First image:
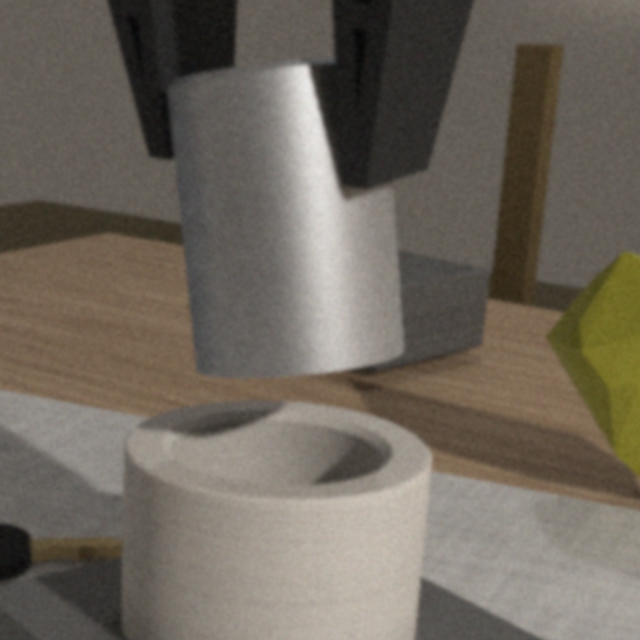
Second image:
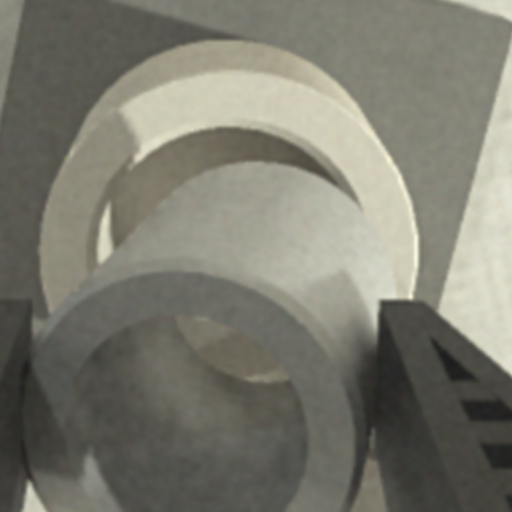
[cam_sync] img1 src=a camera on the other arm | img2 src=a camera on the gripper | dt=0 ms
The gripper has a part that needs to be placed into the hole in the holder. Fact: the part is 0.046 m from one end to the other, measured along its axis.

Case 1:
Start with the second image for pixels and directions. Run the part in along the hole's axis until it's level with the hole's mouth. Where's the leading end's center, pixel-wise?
[256, 259]

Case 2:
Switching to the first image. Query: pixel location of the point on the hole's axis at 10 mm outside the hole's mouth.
[279, 387]

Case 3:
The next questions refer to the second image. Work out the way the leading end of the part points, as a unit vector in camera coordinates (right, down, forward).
[0.19, -0.18, 0.97]

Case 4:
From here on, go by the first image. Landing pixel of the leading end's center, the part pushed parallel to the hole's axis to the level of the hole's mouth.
[293, 450]

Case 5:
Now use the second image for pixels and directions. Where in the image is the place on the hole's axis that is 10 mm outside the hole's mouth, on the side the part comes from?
[229, 279]

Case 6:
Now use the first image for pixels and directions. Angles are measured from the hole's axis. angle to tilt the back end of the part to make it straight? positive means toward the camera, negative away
+7°

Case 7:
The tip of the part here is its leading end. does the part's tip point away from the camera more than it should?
no

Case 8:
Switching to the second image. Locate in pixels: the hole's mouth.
[228, 258]

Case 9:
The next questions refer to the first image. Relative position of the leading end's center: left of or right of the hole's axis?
Right

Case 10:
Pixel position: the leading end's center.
[299, 360]

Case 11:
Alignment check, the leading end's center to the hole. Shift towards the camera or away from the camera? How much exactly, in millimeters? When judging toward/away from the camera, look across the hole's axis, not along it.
Away, 2.5 mm

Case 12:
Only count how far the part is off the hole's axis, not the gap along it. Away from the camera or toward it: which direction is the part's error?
Toward the camera.

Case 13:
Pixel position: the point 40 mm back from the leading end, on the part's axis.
[277, 107]

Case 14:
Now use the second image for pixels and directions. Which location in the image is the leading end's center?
[260, 293]

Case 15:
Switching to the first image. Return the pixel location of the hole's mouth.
[276, 444]

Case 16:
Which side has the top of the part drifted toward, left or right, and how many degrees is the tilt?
Left, 8°
